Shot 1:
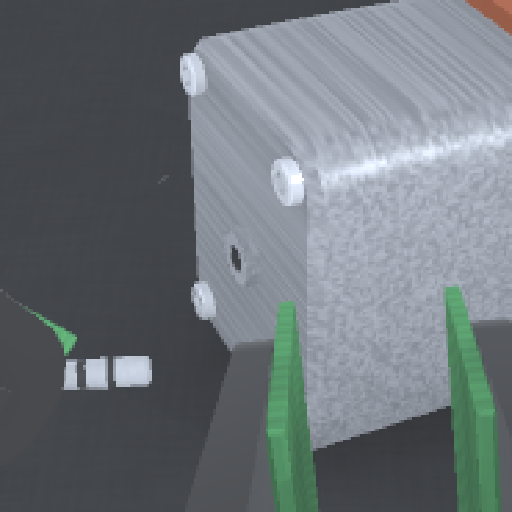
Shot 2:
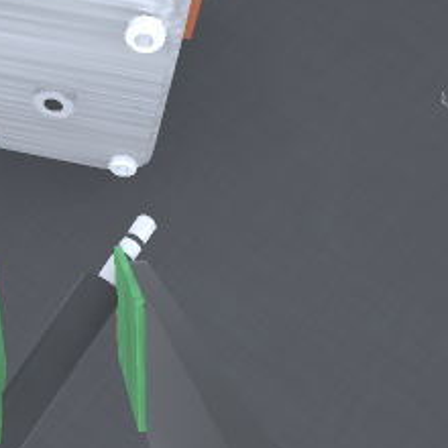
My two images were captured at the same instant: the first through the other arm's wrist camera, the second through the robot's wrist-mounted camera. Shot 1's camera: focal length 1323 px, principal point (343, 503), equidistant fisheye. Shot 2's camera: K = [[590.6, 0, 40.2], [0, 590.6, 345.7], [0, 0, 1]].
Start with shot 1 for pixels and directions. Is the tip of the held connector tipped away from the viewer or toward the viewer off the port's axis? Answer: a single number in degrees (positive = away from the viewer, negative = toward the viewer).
-16

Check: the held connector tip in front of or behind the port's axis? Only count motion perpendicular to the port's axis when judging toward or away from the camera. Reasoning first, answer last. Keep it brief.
Shot 1: tip at (151, 370), port at (235, 258)
Shot 2: tip at (148, 219), port at (53, 105)
Let g be the gap along the axis, d the offset away from shot 1's camera, and s the offset downward in shot 1
s ≈ 10.6 mm
In shot 1 it looks 13.1 mm out along the axis: 0.95 g + 0.31 d - 0.01 s = 13.1
In shot 2 it looks 20.4 mm across the axis (right is positive): -0.65 d + 0.76 s = 20.4
Solving: g = 20.1 mm, d = -19.0 mm
Answer: In front

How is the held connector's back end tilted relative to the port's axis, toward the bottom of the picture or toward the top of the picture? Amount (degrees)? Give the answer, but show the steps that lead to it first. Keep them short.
Tip at (151, 370)
10 mm back along its center line: (67, 375)
If it were straight, that would be at (71, 394)
The difference has a component of 19.0 px toward the top of the picture
At about 8.51 px/mm, that's 19.0 / 8.51 = 2.2 mm
Its back end leans asin(2.2 / 10) = 13° that way, so its tip points toward the bottom of the picture
Answer: 13° up
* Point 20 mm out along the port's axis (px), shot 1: (96, 297)
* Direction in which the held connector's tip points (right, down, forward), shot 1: [0.99, -0.06, 0.10]
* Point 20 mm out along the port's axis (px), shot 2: (27, 203)
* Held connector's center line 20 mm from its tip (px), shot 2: (83, 315)
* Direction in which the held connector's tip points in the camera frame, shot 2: [0.56, -0.81, 0.14]
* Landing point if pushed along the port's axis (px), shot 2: (172, 114)
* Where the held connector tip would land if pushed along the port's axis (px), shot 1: (303, 324)

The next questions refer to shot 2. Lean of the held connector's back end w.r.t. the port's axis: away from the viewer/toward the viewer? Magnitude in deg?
1° away
